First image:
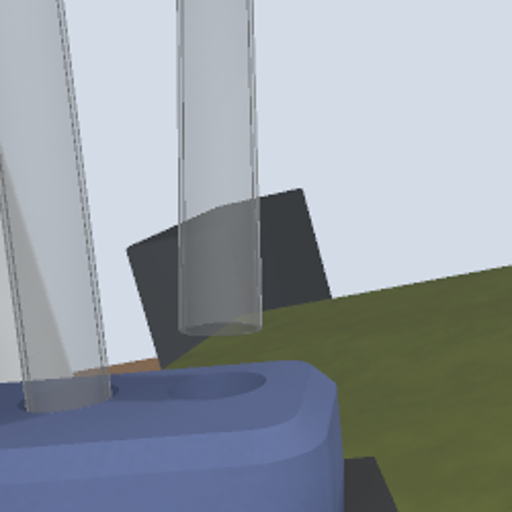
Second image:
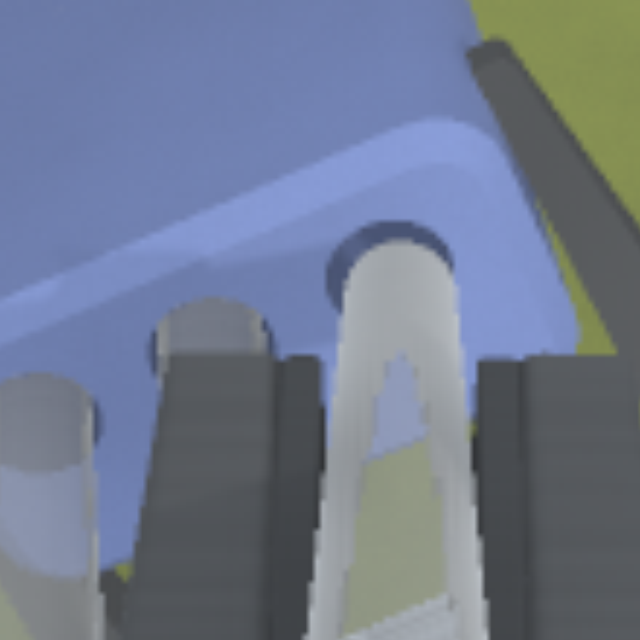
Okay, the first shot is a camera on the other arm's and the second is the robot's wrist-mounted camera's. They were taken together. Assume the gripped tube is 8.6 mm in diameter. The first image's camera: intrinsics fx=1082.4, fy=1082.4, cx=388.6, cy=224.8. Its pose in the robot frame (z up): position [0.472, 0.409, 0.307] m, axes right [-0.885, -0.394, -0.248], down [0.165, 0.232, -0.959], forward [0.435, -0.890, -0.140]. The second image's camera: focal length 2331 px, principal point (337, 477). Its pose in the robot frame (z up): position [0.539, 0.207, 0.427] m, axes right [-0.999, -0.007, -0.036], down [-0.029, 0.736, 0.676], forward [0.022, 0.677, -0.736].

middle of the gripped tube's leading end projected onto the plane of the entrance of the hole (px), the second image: (391, 257)
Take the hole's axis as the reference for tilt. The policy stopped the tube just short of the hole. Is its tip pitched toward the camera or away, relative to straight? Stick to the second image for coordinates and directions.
Its tip is pitched away from the camera.
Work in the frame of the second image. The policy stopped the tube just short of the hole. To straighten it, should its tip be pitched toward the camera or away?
Its tip should be pitched toward the camera.
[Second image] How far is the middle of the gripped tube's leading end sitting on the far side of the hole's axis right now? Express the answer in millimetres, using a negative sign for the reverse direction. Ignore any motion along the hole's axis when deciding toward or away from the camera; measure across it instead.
-1.7
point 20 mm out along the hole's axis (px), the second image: (425, 425)
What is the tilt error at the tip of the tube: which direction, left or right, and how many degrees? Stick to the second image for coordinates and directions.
Right, 3.2°
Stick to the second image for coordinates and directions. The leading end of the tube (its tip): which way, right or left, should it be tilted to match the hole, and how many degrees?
Left, 3.2°
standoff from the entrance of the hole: 5.5 mm
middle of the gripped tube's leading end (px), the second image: (400, 296)
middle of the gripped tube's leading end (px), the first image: (221, 329)
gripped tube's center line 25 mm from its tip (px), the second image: (399, 381)
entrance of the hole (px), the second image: (389, 275)
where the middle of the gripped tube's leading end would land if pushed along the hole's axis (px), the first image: (226, 380)
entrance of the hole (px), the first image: (217, 385)
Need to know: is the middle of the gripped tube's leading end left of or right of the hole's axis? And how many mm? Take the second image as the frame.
0.4 mm right
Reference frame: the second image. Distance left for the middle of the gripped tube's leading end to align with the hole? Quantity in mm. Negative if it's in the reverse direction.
0.4
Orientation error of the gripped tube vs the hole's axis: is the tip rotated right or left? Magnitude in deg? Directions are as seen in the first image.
5.0° left
